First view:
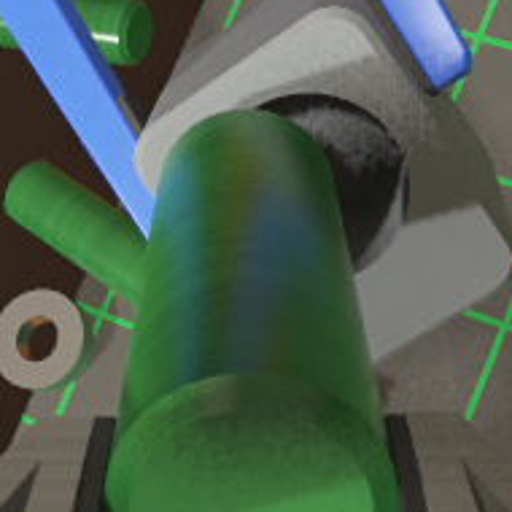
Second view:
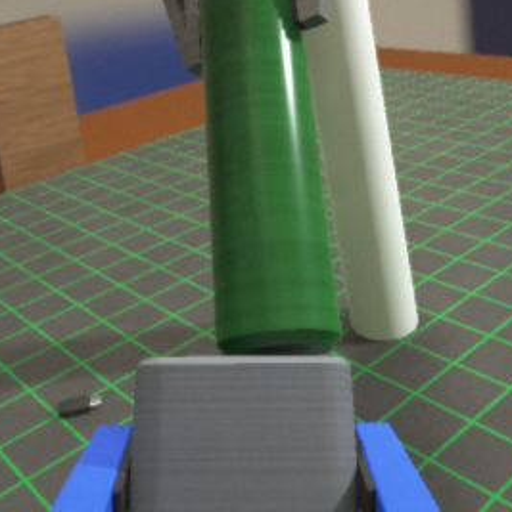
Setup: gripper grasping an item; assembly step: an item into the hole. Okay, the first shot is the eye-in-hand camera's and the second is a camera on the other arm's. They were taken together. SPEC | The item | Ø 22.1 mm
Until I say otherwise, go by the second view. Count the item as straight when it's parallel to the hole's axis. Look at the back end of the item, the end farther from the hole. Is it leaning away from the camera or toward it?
Away
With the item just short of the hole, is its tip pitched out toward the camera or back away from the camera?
Out toward the camera
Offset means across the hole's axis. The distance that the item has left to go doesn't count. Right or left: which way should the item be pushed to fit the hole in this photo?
It should be pushed to the left.
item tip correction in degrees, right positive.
-4
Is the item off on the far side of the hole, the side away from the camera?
No
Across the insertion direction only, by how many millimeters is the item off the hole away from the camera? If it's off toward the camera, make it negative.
-4.9 mm
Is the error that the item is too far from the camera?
No
